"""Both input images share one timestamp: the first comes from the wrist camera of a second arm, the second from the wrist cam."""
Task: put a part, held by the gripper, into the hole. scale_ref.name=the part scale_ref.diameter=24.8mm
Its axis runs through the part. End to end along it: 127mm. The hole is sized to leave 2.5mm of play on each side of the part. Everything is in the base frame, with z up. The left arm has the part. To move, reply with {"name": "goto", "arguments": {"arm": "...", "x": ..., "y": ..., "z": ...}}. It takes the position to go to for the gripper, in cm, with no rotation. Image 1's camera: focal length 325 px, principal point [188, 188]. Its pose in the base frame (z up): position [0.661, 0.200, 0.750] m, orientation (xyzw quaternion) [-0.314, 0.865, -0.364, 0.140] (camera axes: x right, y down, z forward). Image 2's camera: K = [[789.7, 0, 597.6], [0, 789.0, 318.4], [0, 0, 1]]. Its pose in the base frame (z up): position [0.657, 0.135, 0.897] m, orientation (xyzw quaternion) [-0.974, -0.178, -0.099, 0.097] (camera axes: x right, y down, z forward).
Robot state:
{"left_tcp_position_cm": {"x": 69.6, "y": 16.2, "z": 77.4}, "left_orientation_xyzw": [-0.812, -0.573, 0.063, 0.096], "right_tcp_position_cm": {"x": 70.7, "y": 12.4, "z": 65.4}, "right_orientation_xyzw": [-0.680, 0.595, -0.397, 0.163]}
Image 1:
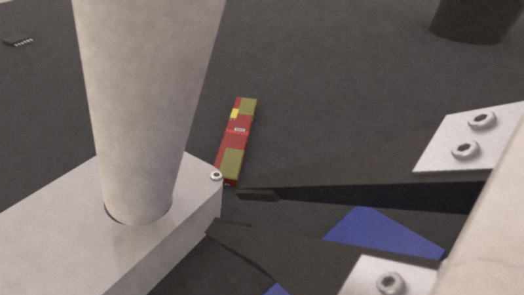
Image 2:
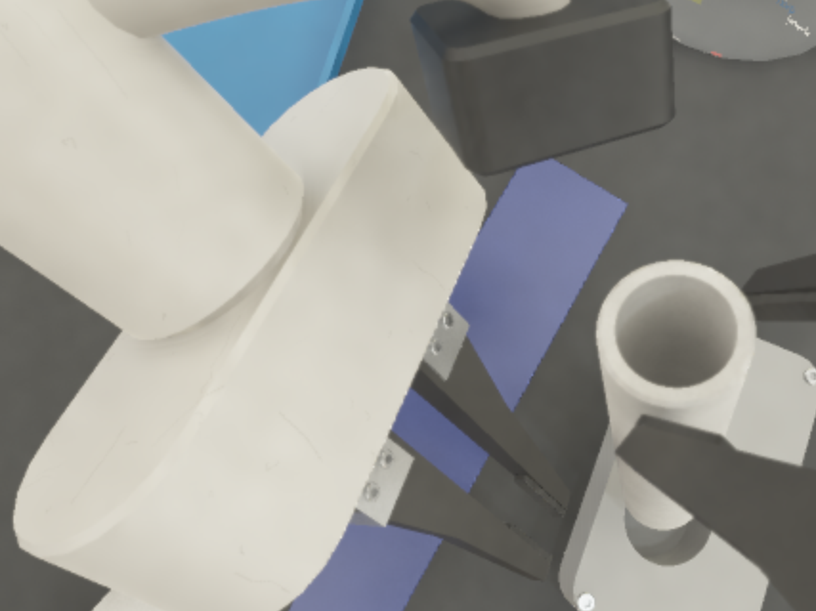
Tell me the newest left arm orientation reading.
[-0.812, -0.573, 0.063, 0.096]
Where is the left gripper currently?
{"x": 69.6, "y": 16.2, "z": 77.4}
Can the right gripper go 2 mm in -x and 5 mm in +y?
{"name": "goto", "arguments": {"arm": "right", "x": 70.5, "y": 12.9, "z": 65.4}}
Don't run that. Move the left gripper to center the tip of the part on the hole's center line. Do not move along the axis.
{"name": "goto", "arguments": {"arm": "left", "x": 70.6, "y": 15.5, "z": 77.4}}
